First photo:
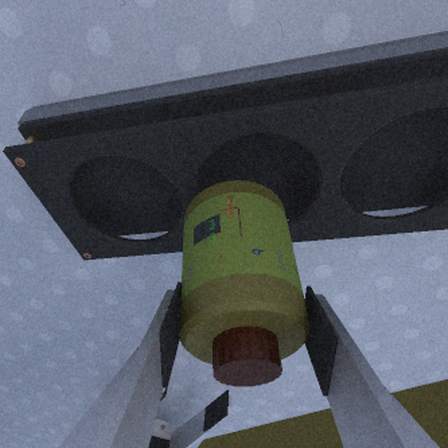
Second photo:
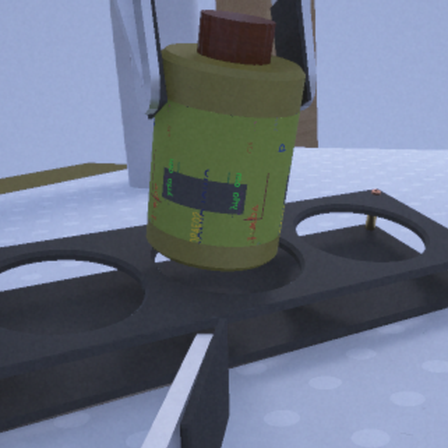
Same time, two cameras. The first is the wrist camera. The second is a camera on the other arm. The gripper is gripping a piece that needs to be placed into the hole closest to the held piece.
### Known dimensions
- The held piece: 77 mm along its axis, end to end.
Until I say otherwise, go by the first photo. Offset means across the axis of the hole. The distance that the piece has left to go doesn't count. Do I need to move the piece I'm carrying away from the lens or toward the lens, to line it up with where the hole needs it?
I need to move it toward the lens.
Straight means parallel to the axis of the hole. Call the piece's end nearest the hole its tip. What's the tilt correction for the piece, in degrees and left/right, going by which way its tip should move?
4° right
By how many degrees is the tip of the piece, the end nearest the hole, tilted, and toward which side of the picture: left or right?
4° to the left
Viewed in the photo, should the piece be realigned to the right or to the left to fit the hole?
Right
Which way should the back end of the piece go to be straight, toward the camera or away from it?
Away from the camera, by 2°.
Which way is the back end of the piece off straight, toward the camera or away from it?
Toward the camera, by 2°.
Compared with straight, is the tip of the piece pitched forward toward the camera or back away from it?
The tip is pitched back away from the camera.
